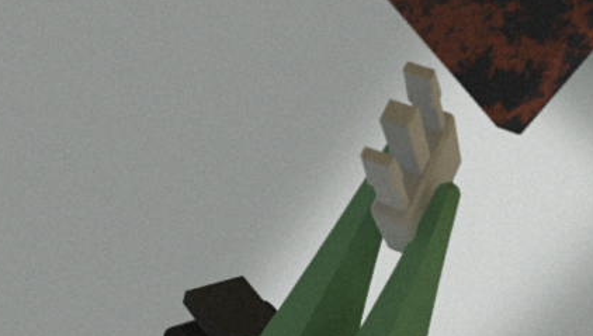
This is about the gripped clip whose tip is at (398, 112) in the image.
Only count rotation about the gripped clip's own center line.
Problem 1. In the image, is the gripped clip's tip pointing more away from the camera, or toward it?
Toward
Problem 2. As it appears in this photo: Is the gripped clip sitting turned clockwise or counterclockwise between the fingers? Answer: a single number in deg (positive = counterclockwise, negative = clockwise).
25
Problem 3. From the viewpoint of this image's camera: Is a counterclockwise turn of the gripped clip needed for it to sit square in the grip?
No
